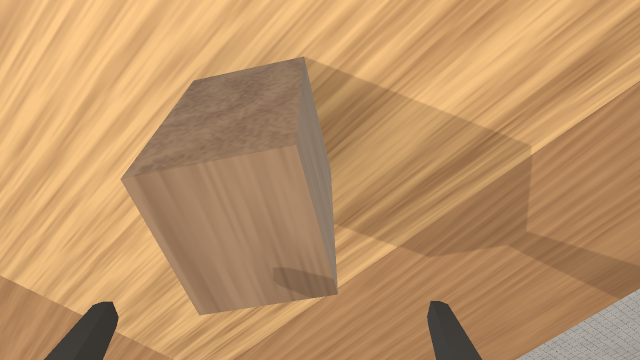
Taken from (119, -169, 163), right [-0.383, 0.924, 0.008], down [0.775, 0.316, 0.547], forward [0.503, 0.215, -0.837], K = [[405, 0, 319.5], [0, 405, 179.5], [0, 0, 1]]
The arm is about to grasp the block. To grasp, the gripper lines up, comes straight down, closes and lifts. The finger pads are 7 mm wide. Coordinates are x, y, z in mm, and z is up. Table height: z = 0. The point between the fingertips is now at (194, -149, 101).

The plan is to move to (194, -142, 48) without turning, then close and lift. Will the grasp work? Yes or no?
No

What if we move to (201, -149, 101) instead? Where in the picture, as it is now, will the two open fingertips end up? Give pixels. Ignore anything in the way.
(112, 326) and (414, 325)

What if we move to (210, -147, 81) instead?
(142, 289) and (390, 289)

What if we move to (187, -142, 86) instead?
(173, 253) and (454, 253)

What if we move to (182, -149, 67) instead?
(170, 186) and (424, 186)
